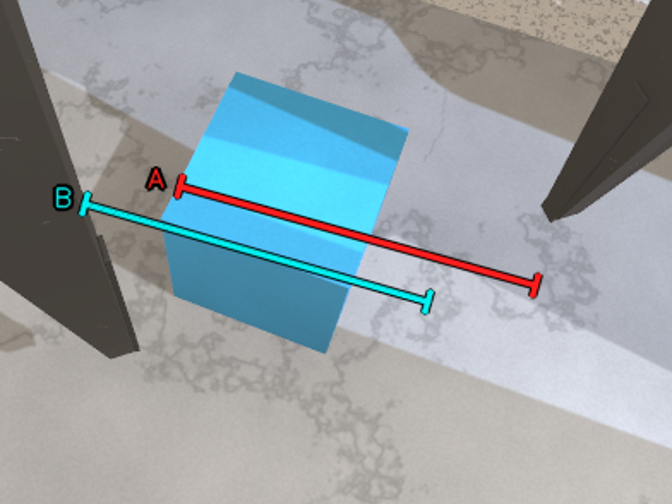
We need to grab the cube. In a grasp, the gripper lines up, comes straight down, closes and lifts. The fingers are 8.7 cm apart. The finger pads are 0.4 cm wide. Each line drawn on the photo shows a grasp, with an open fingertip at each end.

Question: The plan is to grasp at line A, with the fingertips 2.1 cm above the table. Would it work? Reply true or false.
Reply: true
